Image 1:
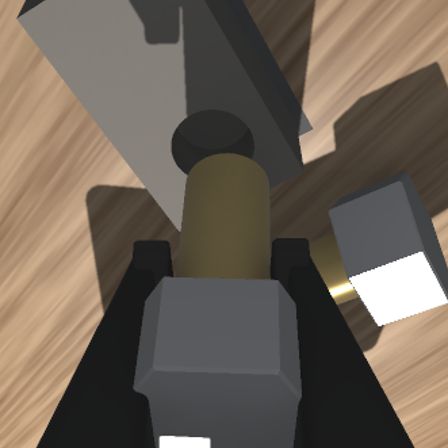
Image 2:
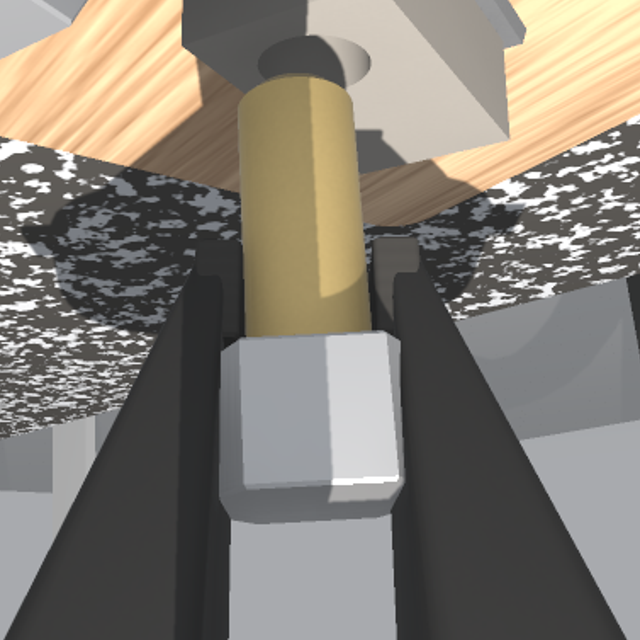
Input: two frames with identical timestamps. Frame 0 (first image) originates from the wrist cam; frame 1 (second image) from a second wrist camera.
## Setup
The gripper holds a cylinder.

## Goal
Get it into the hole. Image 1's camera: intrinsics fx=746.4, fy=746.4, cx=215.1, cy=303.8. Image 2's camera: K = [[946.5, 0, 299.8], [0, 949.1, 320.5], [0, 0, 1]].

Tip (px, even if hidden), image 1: (227,181)
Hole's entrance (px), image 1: (212,147)
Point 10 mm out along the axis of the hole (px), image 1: (212,174)
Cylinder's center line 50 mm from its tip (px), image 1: (218,382)
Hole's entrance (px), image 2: (314,65)
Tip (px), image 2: (294,98)
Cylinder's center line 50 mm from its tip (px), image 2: (315,436)
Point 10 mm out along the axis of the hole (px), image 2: (315,126)
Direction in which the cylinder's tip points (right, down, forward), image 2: [-0.05, -0.94, 0.34]
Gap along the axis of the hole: 7.2 mm
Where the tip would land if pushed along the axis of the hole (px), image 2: (294,53)
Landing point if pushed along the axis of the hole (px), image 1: (227,162)
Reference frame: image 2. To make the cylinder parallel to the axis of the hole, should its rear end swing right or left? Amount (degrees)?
Left, 3°
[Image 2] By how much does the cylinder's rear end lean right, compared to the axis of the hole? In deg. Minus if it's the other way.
3
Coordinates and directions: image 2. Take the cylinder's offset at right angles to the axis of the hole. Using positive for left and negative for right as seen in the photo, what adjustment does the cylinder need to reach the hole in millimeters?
-3.0 mm
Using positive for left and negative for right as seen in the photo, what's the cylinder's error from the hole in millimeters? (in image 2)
+3.0 mm
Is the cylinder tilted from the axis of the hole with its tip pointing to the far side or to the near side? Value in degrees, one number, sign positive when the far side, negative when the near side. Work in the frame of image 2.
5
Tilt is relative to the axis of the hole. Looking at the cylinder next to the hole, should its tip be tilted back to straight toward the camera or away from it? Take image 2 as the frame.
Its tip should be tilted back toward the camera.
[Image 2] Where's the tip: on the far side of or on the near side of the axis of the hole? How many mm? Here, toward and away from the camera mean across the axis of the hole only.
Near side, 3.5 mm
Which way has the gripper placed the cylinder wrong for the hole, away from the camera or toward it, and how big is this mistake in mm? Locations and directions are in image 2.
Toward the camera, 3.5 mm.
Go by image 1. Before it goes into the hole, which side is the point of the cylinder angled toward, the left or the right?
It's angled toward the right.
